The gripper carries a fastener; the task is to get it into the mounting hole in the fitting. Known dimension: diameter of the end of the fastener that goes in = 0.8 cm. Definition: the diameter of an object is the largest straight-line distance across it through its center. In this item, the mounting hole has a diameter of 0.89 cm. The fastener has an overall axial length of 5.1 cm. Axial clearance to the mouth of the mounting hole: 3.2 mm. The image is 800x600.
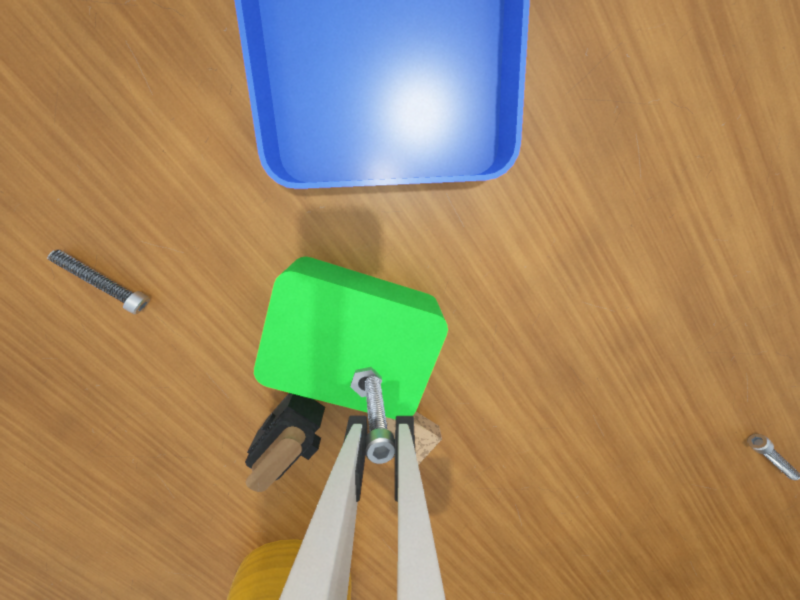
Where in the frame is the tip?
[372, 382]
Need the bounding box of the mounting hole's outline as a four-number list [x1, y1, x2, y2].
[358, 376, 374, 390]
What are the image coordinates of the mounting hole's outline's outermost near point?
[366, 376]
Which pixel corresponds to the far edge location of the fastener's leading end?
[372, 388]
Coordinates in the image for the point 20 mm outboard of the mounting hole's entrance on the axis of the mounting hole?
[364, 406]
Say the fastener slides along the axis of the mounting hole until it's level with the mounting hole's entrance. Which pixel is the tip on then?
[372, 379]
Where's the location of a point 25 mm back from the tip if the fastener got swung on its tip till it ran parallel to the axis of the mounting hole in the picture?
[371, 411]
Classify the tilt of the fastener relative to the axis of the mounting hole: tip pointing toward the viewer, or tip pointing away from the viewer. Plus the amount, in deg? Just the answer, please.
0 degrees
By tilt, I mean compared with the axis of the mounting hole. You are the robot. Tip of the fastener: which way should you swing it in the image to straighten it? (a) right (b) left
a
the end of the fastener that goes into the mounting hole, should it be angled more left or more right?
right
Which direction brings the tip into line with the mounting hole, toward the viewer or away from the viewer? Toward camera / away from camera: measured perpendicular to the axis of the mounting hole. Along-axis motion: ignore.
away
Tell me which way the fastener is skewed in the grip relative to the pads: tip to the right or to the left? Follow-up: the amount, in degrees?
8 degrees left
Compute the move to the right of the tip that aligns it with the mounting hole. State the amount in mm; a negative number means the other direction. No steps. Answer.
-3.3
